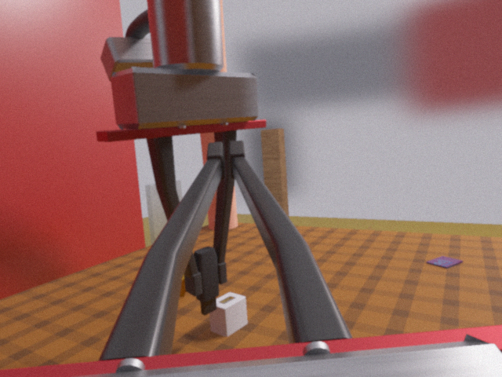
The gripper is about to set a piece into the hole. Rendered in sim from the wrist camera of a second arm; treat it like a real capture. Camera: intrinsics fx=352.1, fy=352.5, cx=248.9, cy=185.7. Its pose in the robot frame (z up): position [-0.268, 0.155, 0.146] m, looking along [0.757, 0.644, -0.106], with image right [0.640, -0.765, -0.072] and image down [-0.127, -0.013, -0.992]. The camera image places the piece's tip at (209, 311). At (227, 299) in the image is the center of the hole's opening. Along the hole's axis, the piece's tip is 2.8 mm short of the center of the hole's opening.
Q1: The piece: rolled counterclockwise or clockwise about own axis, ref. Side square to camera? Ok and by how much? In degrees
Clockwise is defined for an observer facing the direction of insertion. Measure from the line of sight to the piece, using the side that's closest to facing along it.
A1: Hard to tell from this view: probably between 10 degrees counterclockwise and 39 degrees counterclockwise. I'd look again from closer, or from another side.
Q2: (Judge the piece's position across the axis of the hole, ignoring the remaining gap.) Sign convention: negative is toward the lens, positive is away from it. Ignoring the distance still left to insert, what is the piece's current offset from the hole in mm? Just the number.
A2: -23.2
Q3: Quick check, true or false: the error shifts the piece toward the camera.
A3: True
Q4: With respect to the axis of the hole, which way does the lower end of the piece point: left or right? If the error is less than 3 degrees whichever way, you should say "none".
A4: none
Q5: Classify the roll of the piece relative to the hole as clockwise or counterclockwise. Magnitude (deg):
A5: Hard to tell from this view: probably between 21 degrees clockwise and 8 degrees counterclockwise. I'd look again from closer, or from another side.
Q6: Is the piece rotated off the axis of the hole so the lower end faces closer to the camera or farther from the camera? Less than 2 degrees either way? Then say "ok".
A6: Farther
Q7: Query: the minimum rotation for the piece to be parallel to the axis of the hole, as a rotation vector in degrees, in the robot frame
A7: [-5, 4, 0]
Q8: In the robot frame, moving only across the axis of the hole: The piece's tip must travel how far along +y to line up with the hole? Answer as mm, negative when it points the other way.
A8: 6.9
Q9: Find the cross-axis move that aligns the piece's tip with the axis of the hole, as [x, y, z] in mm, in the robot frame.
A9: [26.6, 6.9, 0.0]
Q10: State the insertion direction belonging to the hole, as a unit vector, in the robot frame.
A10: [0.00, 0.00, -1.00]
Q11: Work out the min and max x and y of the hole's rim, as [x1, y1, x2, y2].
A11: [219, 296, 234, 303]
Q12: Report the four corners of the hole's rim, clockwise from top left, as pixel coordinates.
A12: (219, 302), (230, 296), (234, 297), (224, 303)
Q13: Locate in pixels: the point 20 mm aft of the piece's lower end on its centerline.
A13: (207, 287)
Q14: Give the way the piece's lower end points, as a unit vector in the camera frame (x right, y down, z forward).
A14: [0.05, 0.98, 0.20]
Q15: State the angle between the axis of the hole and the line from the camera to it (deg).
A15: 66
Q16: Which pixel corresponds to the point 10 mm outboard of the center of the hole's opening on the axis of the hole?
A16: (226, 288)
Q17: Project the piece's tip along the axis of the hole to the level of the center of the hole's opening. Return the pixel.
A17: (209, 315)
